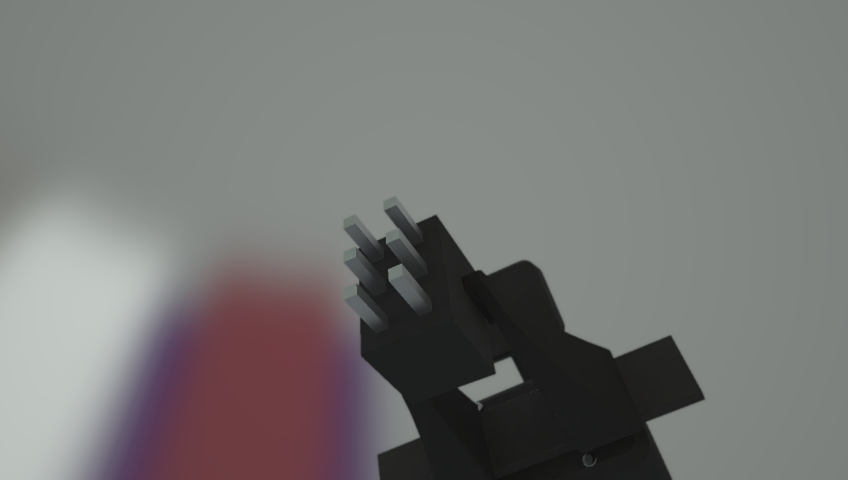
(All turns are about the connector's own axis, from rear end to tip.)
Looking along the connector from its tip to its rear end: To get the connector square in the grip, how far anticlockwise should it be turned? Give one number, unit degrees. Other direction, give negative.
4
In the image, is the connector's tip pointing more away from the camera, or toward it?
Toward
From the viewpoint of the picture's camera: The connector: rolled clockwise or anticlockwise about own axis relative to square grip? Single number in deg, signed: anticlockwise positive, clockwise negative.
-4
